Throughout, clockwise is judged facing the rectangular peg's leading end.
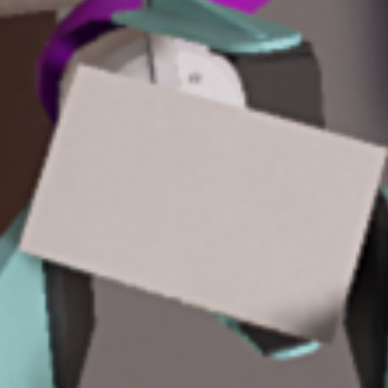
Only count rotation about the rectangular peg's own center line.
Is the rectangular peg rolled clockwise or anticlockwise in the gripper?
anticlockwise
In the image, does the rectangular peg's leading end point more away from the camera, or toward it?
away
